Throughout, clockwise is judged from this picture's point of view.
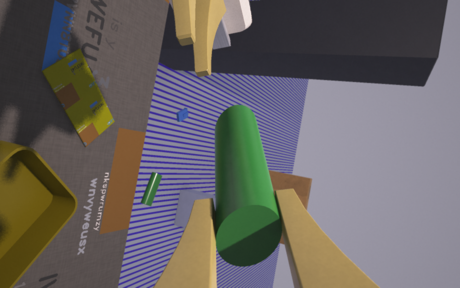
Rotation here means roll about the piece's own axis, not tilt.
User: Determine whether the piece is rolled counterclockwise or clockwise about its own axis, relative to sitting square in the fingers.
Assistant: Clockwise

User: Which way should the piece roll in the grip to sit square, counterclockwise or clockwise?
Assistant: Counterclockwise
